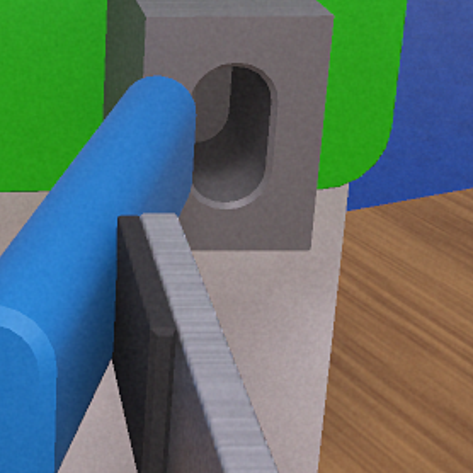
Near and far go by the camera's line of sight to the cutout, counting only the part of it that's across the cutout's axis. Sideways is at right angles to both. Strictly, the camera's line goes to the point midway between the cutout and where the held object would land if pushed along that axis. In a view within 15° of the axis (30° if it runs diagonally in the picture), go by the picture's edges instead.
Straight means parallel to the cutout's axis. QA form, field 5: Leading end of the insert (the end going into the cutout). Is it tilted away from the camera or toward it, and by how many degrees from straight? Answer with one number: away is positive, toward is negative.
11°

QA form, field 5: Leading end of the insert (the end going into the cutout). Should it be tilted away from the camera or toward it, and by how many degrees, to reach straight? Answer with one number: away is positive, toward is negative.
-11°

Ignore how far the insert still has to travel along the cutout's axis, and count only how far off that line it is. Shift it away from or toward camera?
Away

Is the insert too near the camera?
Yes

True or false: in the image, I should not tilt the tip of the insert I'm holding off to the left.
False

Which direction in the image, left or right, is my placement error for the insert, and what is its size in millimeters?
Left, 8.8 mm

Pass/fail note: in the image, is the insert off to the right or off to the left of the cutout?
Off to the left

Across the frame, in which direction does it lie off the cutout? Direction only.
left
